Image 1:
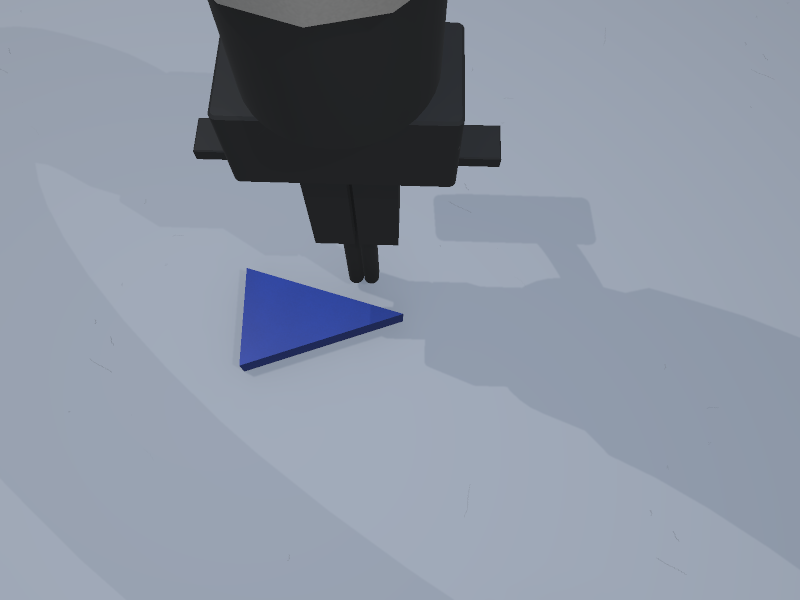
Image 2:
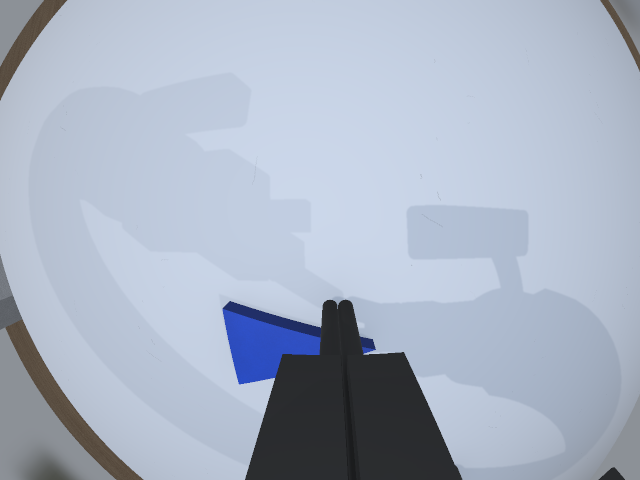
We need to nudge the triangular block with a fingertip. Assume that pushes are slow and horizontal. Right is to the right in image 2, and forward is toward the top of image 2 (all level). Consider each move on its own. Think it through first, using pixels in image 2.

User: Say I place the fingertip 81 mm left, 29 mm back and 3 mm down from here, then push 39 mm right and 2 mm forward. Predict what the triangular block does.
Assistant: Center of mass: (278, 347)
Path: (208, 342) to (265, 345)
The line of the push goes through the center of mass.
That leaves almost no lever to turn it.
Answer: It slides along with almost no turn.

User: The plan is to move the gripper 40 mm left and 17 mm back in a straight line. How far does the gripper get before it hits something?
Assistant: Path of the gripper's tip: (337, 308) to (267, 333)
Height above the table: 7 mm to 7 mm
After 18 mm, a finger hits the triangular block at (297, 329).
Answer: About 18 mm

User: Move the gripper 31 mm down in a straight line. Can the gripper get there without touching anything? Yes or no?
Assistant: Path of the gripper's tip: (337, 308) to (336, 290)
Height above the table: 7 mm to -23 mm
After 9 mm, a finger hits the table at (347, 309).
Answer: No
